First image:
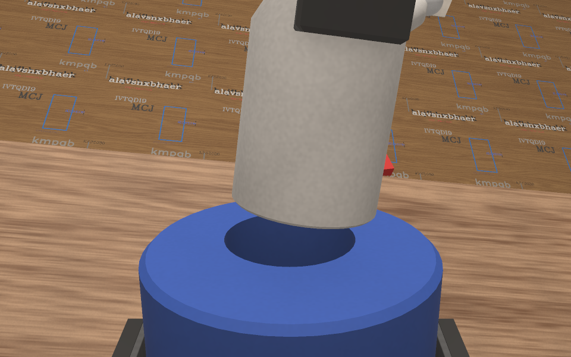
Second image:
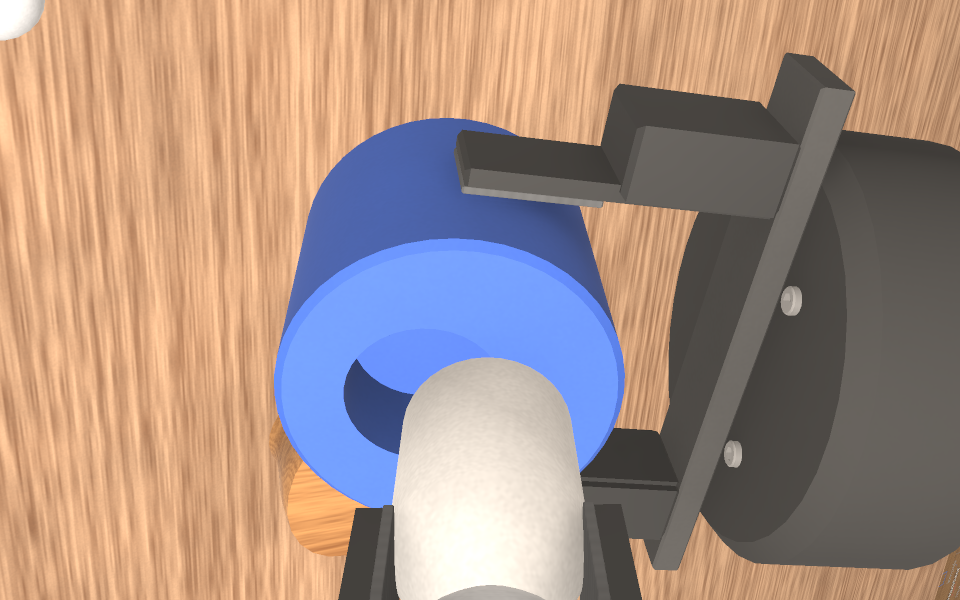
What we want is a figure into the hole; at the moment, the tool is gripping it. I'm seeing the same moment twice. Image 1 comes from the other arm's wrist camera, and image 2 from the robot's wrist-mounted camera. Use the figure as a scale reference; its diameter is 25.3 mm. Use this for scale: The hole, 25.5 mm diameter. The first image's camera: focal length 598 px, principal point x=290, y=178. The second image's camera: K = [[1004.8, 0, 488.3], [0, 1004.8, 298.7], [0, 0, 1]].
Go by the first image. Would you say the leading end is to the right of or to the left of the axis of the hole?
Right

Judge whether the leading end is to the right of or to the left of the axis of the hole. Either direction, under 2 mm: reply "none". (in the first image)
Right

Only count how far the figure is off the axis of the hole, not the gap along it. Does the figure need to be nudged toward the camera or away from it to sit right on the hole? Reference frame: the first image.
Away from it

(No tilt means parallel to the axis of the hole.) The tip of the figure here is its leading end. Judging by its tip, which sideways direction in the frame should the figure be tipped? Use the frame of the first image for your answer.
Right

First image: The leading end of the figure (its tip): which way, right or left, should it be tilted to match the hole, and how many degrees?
Right, 7°

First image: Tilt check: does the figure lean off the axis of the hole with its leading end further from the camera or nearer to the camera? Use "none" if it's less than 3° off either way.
Nearer

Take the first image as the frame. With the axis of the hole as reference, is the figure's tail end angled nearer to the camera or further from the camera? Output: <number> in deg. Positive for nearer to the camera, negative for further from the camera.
-4
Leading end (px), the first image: x=303, y=204
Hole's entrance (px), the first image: x=289, y=237
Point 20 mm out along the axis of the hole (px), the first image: x=289, y=137
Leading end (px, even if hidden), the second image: x=487, y=431
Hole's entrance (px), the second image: x=424, y=395
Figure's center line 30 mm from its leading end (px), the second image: x=489, y=558
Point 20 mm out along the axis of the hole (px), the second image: x=424, y=481
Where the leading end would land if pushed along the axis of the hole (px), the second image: x=483, y=389
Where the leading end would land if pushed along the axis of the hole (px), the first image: x=303, y=257

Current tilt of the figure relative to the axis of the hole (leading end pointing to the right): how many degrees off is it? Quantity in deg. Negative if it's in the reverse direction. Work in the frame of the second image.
2

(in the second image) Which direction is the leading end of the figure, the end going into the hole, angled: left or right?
right

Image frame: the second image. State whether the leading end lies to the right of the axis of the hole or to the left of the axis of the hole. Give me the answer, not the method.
Right

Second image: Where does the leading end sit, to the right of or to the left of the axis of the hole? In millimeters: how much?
Right, 9 mm
